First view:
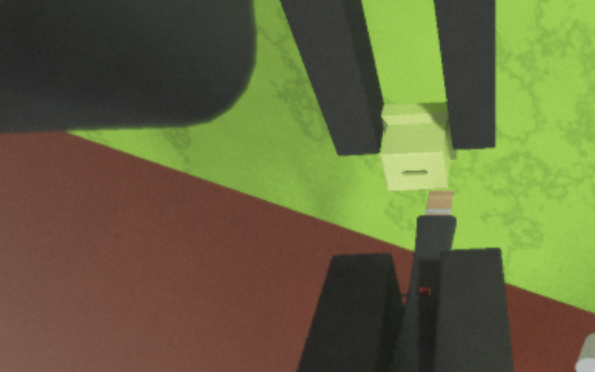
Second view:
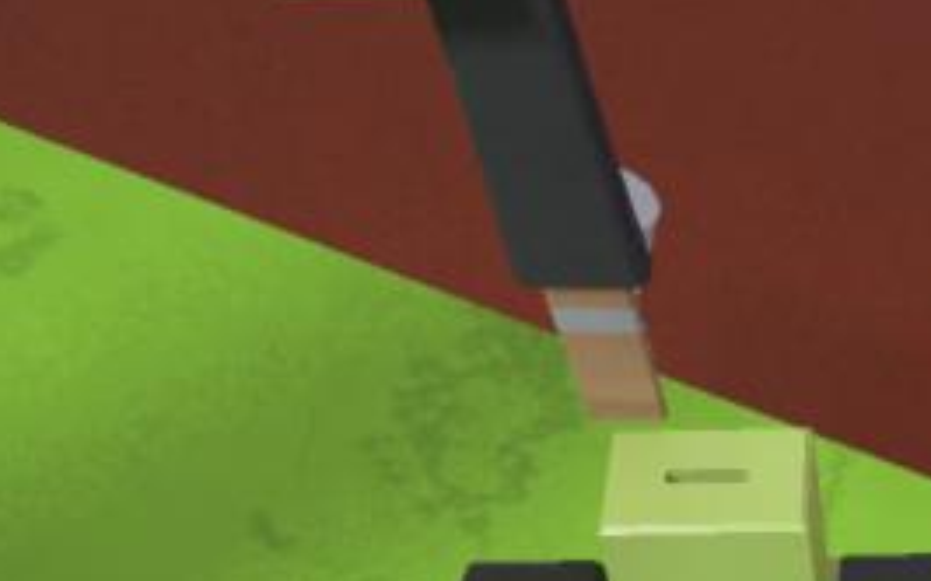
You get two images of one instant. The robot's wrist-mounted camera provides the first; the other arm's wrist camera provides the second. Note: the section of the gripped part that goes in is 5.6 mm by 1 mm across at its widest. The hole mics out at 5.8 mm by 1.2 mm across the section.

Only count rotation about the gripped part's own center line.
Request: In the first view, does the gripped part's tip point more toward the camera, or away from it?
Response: Away
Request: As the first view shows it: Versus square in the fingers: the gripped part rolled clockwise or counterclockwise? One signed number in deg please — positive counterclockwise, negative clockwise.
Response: -3
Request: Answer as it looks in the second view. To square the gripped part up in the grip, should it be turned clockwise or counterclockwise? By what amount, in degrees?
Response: Counterclockwise, 3°
